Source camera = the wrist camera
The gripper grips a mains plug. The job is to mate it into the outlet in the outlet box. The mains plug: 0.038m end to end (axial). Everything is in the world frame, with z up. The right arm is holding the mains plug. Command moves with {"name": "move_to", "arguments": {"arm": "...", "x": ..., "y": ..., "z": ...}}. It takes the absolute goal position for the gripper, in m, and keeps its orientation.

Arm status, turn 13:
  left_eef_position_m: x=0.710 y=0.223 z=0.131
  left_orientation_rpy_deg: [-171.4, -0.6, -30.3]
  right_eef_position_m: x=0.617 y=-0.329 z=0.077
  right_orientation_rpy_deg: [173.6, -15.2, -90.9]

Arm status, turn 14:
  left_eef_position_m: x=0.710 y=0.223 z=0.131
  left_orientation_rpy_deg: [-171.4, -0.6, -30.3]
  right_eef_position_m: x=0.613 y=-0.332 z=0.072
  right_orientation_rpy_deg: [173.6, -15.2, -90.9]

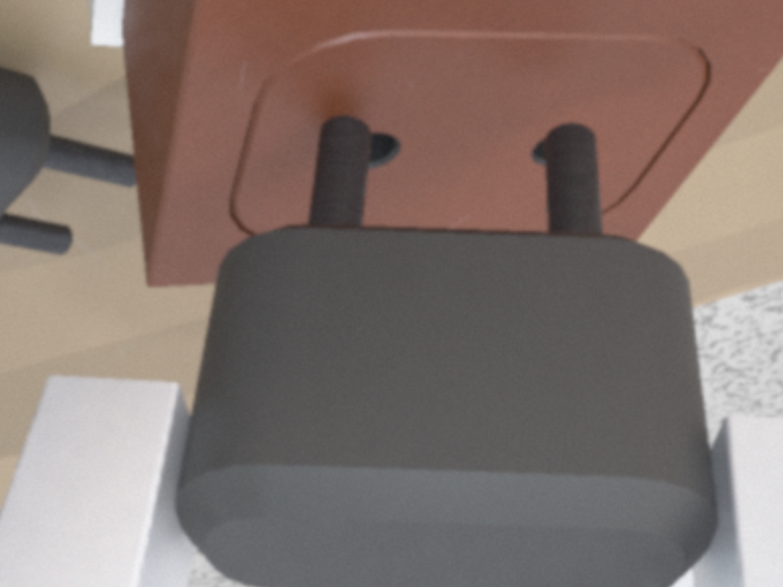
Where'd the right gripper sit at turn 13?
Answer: x=0.617 y=-0.329 z=0.077
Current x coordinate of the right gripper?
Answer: 0.613
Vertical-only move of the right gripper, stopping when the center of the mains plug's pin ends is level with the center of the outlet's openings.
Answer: {"name": "move_to", "arguments": {"arm": "right", "x": 0.613, "y": -0.332, "z": 0.069}}
